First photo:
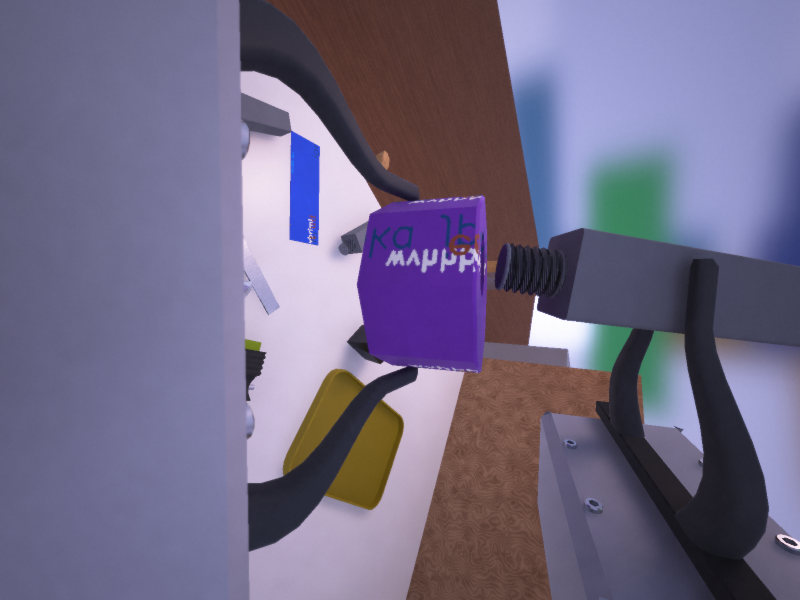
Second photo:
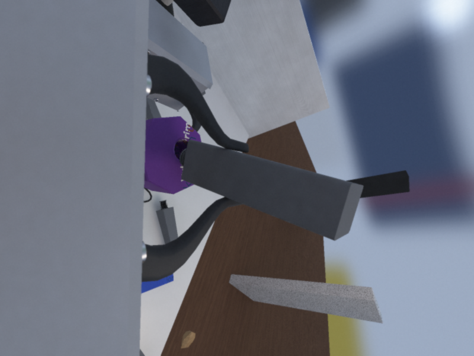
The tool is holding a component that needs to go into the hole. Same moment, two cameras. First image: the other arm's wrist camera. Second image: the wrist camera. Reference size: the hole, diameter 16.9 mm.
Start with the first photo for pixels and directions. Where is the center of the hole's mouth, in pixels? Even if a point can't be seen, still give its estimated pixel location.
[482, 264]
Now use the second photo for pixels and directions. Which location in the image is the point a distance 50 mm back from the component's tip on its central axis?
[233, 172]
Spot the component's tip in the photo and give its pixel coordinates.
[188, 158]
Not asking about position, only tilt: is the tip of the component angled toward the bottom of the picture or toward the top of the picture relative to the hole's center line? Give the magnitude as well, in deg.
Up, 9.9°
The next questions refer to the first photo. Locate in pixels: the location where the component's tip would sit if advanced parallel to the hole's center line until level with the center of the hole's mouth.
[483, 266]
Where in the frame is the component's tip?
[500, 266]
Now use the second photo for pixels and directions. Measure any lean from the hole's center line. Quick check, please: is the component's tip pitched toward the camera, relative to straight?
No
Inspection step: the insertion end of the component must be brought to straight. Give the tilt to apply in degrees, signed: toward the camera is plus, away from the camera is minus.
10.7°
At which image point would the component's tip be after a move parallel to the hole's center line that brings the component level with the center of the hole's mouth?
[184, 158]
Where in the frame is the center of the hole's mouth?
[185, 150]
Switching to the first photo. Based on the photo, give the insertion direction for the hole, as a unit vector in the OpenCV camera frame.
[-0.95, -0.02, 0.31]
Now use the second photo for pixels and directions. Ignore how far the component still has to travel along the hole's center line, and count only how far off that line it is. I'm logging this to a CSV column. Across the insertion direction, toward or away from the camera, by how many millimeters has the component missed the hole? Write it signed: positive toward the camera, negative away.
1.5
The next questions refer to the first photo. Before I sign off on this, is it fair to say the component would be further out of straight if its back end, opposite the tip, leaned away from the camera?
Yes
